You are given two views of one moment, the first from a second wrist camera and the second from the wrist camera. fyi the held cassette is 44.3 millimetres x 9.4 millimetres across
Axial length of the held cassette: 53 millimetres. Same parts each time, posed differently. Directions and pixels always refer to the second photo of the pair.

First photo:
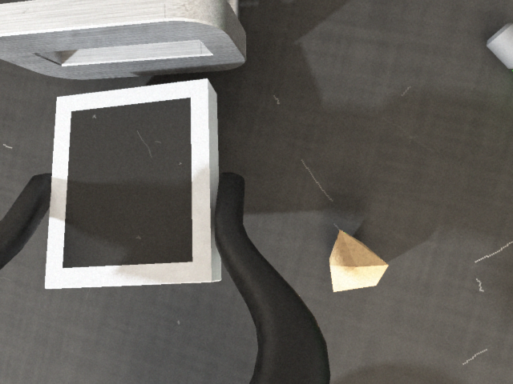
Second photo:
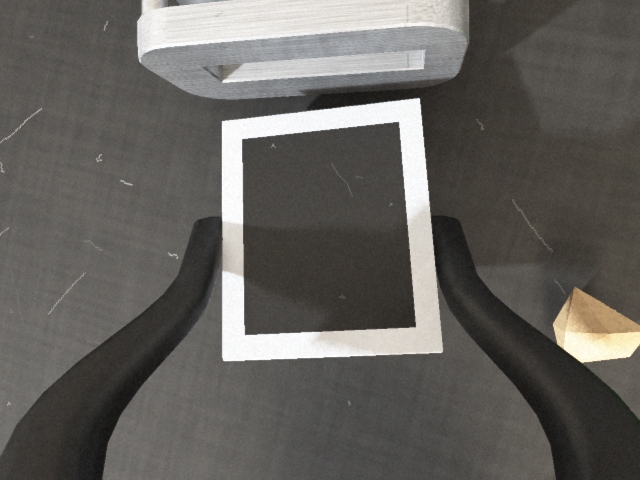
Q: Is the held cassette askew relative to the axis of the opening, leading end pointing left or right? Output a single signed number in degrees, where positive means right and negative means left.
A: -2
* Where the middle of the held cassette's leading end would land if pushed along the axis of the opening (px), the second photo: [320, 77]

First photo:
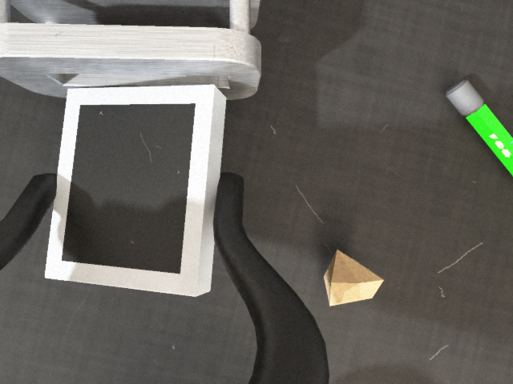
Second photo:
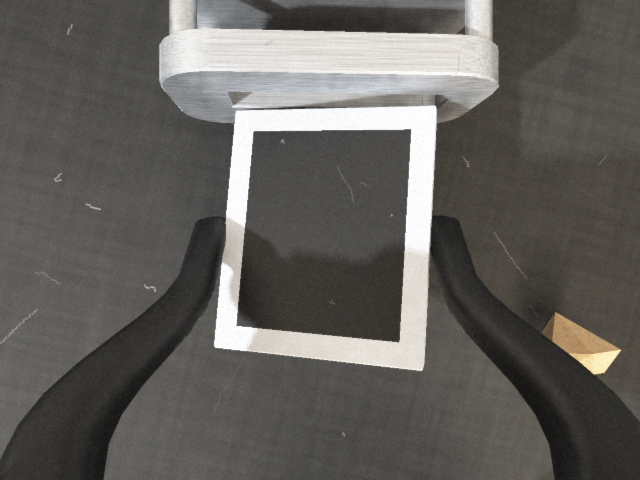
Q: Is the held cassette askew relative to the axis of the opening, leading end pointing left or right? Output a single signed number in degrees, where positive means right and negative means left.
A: 4
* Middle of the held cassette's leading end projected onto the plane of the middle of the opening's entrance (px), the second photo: [335, 107]
